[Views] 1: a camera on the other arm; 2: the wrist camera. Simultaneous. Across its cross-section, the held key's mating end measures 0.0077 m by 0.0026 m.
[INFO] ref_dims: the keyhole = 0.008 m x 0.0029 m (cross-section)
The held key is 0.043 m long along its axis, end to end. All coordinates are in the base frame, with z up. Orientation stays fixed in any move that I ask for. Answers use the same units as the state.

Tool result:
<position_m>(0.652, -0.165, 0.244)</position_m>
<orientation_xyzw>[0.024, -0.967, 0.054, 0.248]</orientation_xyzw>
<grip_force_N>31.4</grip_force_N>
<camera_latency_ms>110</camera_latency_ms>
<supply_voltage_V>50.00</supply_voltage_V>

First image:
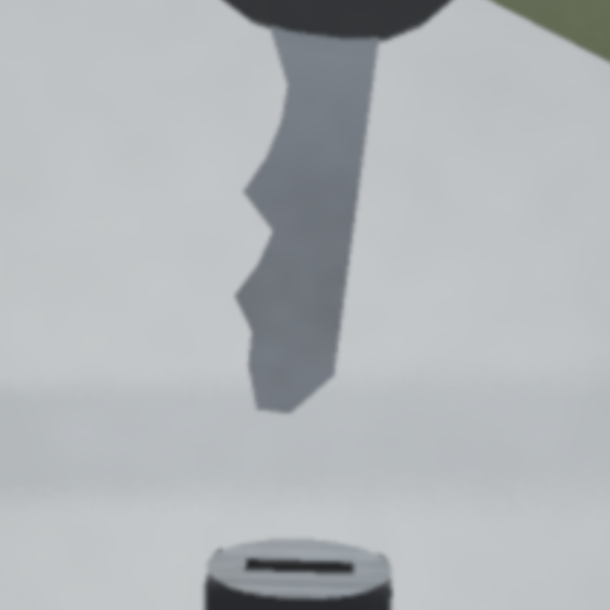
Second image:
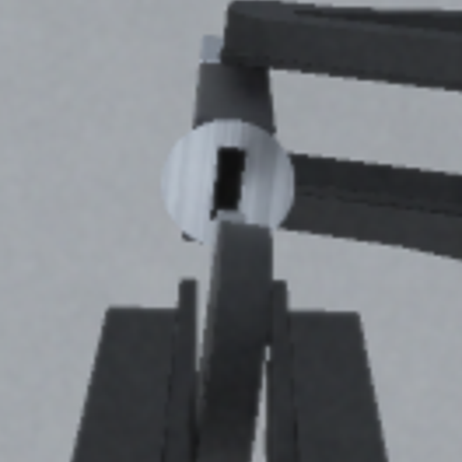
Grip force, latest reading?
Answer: 31.4 N
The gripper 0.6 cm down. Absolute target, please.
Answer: (0.652, -0.165, 0.238)
